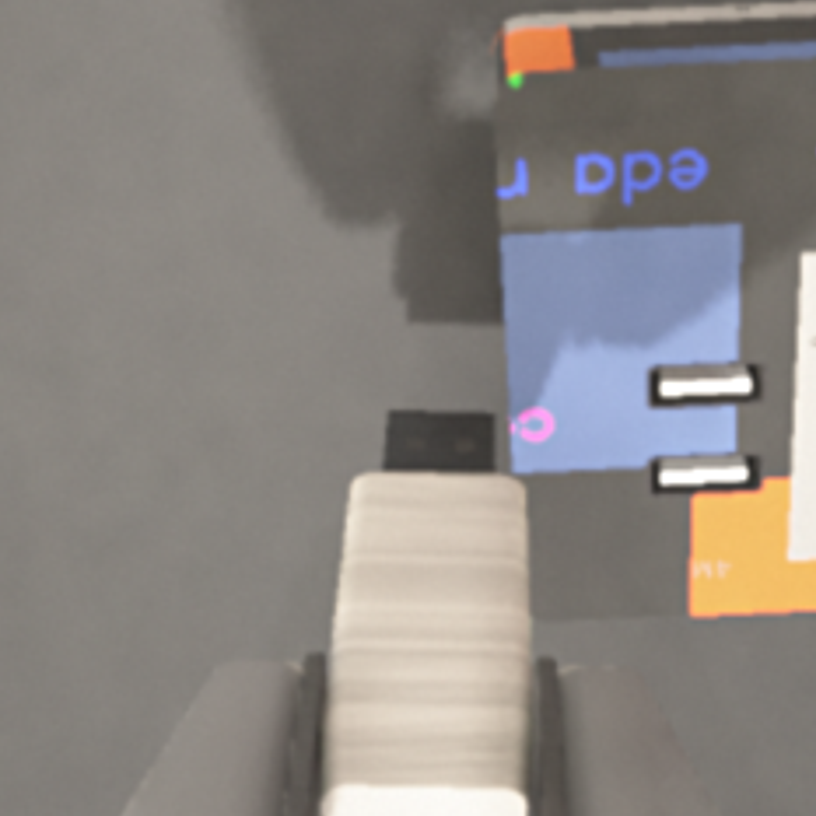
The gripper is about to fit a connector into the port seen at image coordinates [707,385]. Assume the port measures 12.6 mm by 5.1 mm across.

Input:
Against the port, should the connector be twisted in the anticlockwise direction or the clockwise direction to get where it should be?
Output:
anticlockwise
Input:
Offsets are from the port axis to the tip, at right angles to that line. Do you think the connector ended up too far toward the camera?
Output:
No
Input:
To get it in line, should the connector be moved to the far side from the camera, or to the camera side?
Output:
To the camera side, 2 mm.
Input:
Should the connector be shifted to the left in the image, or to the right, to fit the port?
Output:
It should be shifted to the right.
